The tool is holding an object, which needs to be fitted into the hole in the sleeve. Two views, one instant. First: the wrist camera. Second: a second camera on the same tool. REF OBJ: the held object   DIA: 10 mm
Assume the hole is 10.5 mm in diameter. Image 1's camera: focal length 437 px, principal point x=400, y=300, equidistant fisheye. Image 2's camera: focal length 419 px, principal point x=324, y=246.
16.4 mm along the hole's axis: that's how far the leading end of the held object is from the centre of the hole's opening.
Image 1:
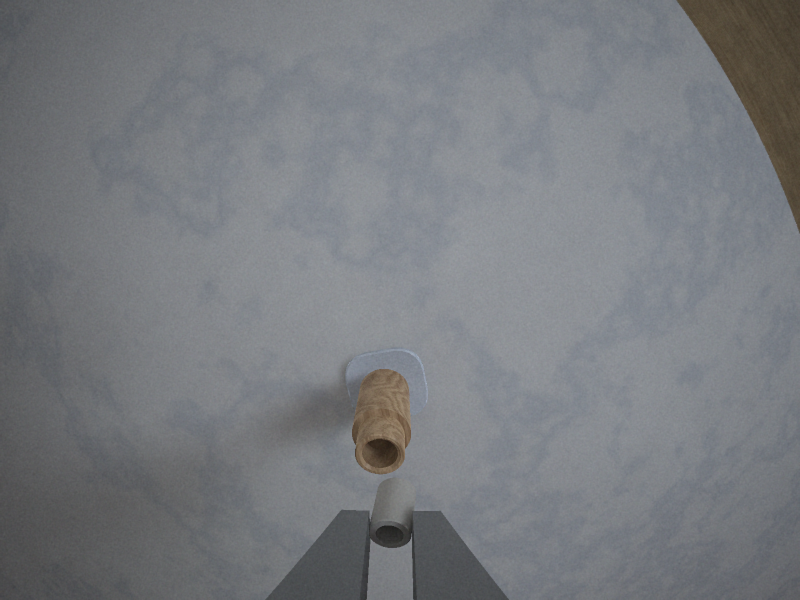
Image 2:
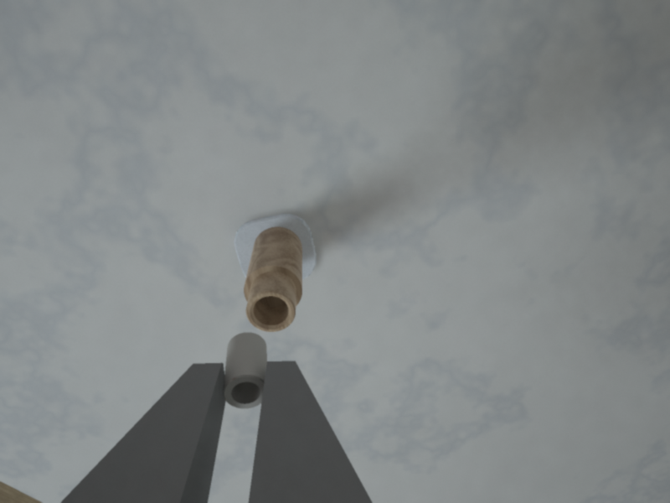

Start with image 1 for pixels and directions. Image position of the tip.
x=396, y=492

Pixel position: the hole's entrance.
x=379, y=455

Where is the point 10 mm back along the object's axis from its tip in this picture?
x=392, y=518

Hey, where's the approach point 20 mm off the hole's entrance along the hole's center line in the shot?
x=376, y=499

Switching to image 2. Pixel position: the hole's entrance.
x=270, y=312

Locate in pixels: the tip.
x=247, y=348

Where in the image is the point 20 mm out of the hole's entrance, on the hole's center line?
x=265, y=358

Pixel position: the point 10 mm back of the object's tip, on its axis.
x=246, y=375

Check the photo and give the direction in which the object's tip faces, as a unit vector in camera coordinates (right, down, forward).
[-0.15, -0.42, 0.90]

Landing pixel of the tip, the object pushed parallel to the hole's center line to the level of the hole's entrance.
x=253, y=311

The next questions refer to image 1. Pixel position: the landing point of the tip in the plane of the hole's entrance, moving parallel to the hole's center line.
x=397, y=457

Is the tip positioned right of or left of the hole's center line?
Right

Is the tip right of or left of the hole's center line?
Right

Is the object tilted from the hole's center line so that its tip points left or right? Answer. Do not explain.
Right

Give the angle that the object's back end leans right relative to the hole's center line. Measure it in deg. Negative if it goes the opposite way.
-6

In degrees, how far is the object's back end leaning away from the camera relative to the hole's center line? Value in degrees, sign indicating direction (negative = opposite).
1

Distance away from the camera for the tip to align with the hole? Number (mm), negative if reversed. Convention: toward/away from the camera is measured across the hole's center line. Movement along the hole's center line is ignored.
0

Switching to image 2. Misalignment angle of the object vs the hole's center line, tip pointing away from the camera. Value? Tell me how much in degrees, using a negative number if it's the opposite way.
2
